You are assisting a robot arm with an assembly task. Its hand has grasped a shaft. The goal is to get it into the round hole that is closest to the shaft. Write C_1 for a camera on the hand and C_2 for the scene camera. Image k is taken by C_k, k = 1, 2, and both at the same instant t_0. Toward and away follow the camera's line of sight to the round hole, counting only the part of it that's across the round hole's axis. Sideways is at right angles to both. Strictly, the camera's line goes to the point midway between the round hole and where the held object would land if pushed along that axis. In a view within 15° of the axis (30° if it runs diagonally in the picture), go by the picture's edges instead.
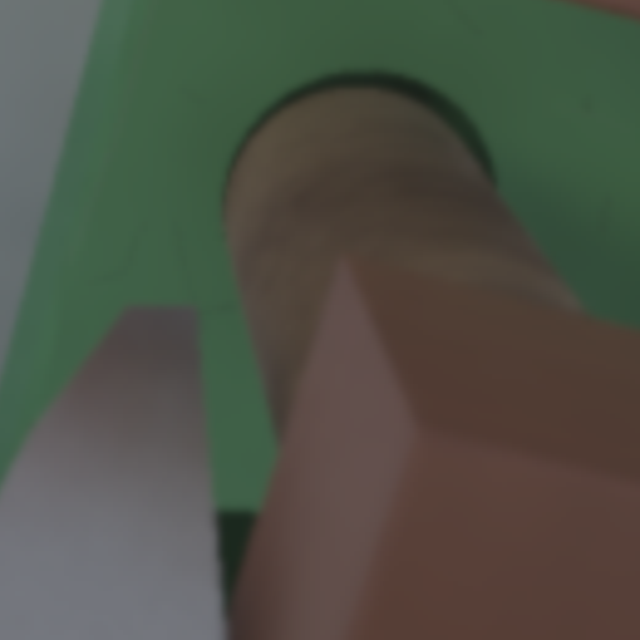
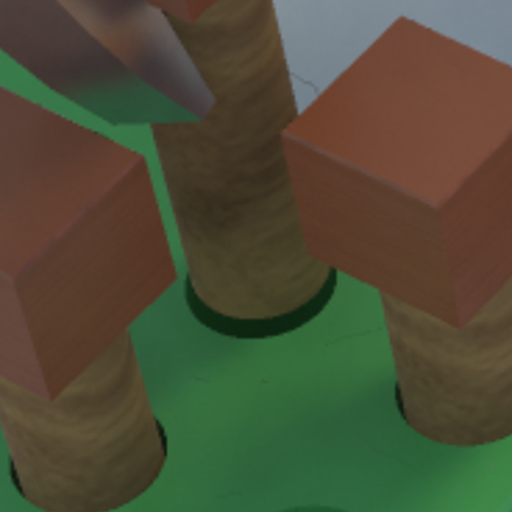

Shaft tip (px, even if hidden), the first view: (348, 208)
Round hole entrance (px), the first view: (359, 206)
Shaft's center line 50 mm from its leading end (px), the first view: (441, 404)
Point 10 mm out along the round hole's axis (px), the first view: (375, 237)
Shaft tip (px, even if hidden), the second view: (263, 275)
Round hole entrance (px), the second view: (261, 282)
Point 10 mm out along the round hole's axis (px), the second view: (250, 239)
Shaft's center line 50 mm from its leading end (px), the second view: (207, 50)
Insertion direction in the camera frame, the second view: [-0.01, 0.61, 0.79]
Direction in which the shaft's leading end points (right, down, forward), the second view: [-0.01, 0.61, 0.79]
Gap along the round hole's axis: 0.04 cm
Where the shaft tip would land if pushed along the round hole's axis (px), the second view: (263, 277)
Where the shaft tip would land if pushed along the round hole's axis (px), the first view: (348, 206)
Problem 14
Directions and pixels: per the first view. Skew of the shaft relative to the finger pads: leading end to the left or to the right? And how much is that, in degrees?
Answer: Right, 0.1°
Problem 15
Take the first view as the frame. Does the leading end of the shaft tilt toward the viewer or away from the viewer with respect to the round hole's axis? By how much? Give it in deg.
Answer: 0.0°
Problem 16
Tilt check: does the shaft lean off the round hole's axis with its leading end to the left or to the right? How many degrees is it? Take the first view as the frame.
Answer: 0.0°
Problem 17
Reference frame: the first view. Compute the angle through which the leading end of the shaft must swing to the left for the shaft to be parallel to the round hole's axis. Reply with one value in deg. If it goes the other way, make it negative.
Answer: 0.0
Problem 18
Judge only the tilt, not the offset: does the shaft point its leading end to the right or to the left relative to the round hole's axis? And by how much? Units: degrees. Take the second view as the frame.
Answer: 0.0°
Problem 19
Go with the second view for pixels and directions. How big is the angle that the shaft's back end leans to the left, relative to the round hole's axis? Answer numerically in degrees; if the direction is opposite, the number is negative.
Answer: 0.0
